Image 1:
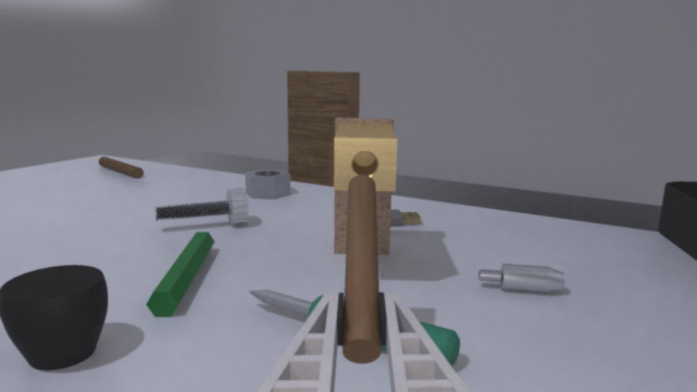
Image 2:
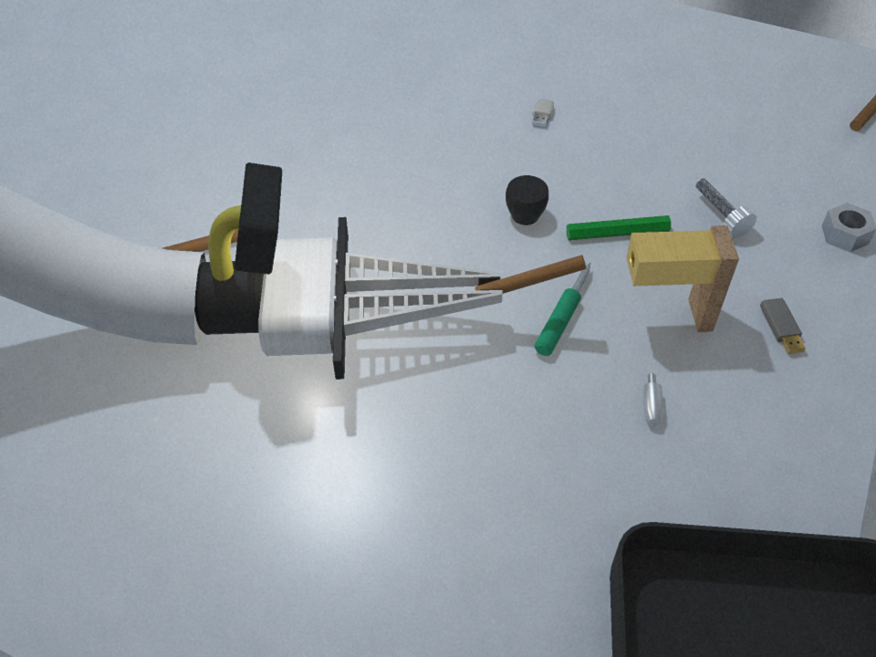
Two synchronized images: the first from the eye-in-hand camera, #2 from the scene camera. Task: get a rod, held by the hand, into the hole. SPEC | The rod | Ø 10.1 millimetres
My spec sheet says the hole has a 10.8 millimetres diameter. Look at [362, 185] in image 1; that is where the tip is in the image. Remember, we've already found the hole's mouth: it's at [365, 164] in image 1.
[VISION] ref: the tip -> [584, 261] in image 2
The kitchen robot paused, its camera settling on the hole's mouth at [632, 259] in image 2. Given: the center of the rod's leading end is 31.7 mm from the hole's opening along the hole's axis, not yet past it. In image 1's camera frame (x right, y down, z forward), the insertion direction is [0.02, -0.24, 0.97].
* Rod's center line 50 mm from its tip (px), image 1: [361, 280]
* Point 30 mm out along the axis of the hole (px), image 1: [365, 179]
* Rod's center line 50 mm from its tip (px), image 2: [513, 283]
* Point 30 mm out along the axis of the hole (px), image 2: [587, 261]
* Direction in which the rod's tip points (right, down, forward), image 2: [0.93, -0.27, -0.26]
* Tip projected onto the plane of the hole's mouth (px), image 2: [631, 260]
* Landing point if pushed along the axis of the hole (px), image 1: [361, 169]
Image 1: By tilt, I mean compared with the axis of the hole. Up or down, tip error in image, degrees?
Up 22°
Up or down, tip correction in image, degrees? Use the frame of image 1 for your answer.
Down 22°
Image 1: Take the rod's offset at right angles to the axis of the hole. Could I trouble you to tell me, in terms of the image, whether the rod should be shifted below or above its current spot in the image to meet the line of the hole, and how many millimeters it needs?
Above, 2 mm
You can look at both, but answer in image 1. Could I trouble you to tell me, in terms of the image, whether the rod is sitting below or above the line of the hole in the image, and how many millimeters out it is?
Below, 2 mm
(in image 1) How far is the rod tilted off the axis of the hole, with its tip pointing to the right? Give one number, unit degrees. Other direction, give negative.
0
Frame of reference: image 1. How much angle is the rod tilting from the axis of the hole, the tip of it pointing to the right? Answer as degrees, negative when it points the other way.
0
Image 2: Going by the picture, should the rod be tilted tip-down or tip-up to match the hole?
tip-down
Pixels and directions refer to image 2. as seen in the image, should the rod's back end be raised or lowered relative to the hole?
it should be raised.
